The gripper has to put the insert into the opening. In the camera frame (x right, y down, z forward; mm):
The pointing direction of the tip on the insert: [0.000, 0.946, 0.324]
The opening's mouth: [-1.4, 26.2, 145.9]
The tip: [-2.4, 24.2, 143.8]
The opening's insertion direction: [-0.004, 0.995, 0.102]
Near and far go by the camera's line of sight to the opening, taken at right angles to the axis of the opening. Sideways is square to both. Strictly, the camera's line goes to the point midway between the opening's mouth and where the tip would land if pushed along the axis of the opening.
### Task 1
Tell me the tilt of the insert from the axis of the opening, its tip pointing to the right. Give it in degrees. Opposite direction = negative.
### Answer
0

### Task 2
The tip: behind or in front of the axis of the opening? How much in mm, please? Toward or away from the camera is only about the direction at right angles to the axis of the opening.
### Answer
in front, 1.9 mm

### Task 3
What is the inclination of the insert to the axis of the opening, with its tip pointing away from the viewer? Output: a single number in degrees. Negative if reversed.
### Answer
13

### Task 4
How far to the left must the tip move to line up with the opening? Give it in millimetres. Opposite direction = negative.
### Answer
-1.0
